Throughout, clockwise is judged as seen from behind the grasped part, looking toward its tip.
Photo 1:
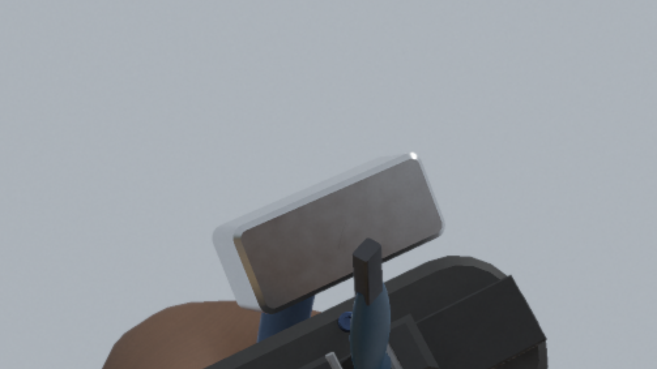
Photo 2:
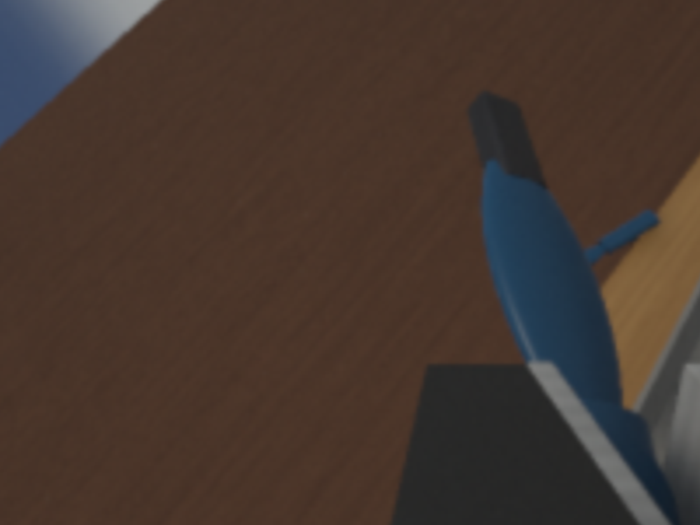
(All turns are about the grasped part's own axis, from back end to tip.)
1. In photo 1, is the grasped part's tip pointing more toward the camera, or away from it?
toward
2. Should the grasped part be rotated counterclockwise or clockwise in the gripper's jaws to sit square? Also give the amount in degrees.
22° counterclockwise
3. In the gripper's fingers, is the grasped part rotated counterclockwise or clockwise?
clockwise
